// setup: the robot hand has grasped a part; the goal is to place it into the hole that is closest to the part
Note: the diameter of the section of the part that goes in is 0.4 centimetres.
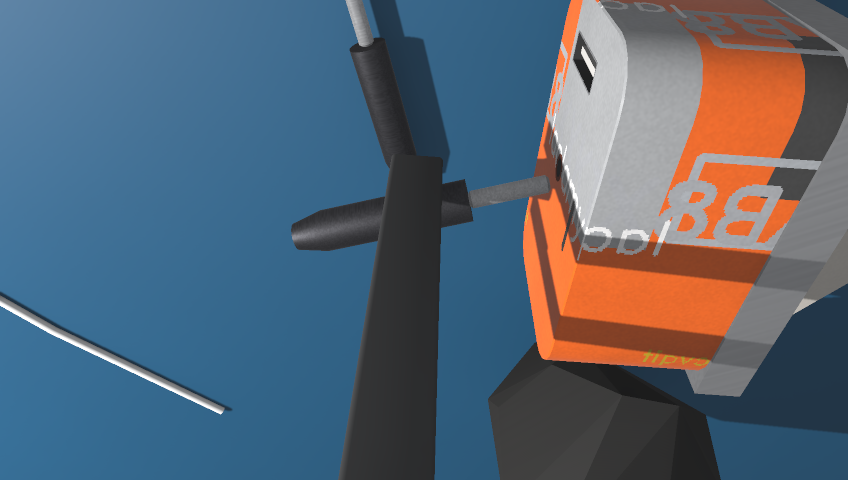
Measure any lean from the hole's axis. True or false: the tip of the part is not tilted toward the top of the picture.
False
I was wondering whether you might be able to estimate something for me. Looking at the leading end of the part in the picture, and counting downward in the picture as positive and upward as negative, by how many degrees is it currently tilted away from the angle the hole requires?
-16°
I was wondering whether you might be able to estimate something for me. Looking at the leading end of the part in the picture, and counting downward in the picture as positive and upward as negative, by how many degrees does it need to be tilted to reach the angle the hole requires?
+16°
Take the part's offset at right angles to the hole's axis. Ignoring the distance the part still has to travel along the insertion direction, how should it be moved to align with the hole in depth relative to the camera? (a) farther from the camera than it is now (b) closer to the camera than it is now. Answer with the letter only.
a
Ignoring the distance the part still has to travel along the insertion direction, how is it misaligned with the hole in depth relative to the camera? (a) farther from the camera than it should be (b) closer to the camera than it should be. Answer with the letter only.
b
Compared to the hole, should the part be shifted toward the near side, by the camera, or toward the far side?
Toward the far side, 4.5 mm.
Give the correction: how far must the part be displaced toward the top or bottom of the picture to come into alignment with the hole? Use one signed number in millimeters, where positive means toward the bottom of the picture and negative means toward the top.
-3.6 mm
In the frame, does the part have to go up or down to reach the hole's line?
It has to go up in the frame.
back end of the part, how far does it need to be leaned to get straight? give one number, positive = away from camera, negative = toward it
-5°
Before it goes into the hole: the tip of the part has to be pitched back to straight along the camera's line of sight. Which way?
Away from the lens
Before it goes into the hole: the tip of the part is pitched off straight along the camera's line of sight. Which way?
Toward the lens
